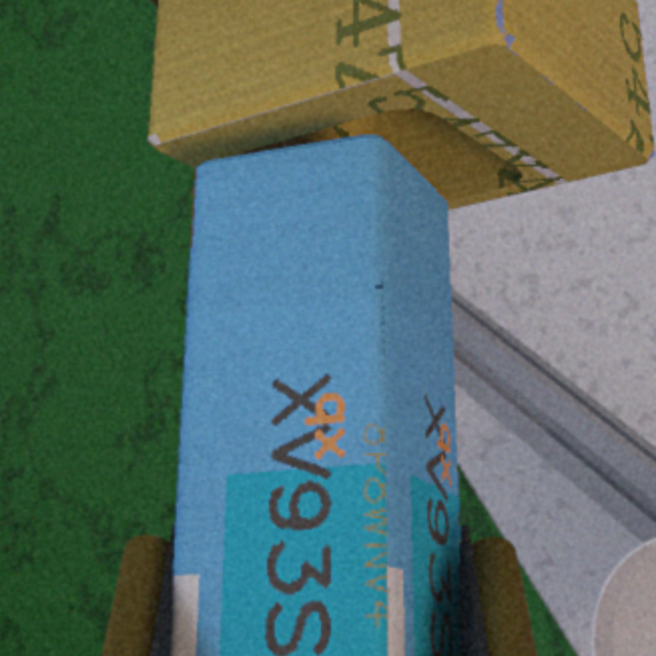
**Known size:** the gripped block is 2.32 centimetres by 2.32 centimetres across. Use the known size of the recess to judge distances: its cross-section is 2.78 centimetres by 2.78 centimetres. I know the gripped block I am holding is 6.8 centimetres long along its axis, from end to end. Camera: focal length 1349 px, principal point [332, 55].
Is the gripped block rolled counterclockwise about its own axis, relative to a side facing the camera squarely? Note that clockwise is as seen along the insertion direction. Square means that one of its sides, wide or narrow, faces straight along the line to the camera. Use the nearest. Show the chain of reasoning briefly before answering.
Across its tip, its midline runs from [241, 194] to [412, 167]
Square to the camera, that would run from [231, 181] to [418, 182]
So it's rolled about 24° counterclockwise
Answer: yes
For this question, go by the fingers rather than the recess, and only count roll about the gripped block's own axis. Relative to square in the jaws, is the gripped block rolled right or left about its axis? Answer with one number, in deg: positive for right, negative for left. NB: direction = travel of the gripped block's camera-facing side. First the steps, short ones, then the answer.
Across its tip, its midline runs from [241, 194] to [412, 167]
Square in the fingers, that would run from [231, 181] to [418, 182]
So it's rolled about 24° left
Answer: -24
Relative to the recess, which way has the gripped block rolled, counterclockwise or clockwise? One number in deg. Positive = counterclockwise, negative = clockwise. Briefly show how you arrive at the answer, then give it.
Across its tip, its midline runs from [241, 194] to [412, 167]
Matched to the recess, that would run from [251, 200] to [404, 161]
So it's rolled about 12° clockwise
Answer: -12
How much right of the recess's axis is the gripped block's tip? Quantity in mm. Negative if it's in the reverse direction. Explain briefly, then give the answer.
Tip at [324, 181], recess at [381, 169]
Gap along the axis ≈ 4.9 mm
Pushed straight in, it lands at [325, 142]
Its miss has a component of 56.2 px left
Scale that way ≈ 8.35 px/mm
Offset = 56.2 / 8.35 = 6.7 mm
Answer: -6.7
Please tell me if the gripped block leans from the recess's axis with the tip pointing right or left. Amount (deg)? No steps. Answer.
0°
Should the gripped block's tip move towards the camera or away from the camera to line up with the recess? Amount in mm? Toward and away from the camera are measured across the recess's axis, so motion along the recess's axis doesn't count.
away, 8.3 mm
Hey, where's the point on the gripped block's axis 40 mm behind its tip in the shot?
[322, 548]
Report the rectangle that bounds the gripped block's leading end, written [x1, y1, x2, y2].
[197, 132, 444, 224]
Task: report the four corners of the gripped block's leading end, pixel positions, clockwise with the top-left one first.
[197, 162], [377, 132], [444, 199], [280, 224]
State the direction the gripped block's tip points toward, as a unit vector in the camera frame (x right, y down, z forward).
[0.00, -0.89, 0.46]
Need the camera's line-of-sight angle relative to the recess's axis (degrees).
68°
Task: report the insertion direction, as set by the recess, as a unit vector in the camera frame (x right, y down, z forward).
[0.00, -0.89, 0.46]
